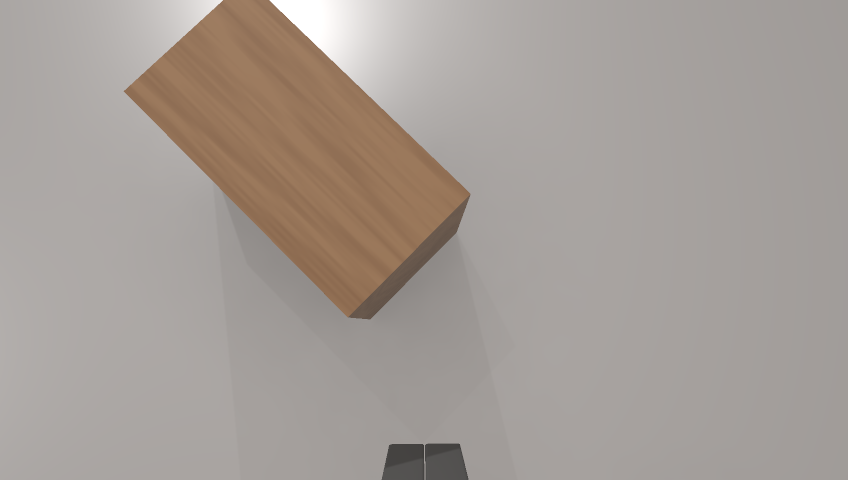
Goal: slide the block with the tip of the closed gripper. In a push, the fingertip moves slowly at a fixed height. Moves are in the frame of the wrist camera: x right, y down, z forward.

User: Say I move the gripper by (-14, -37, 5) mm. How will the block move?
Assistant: It slides along with almost no turn.
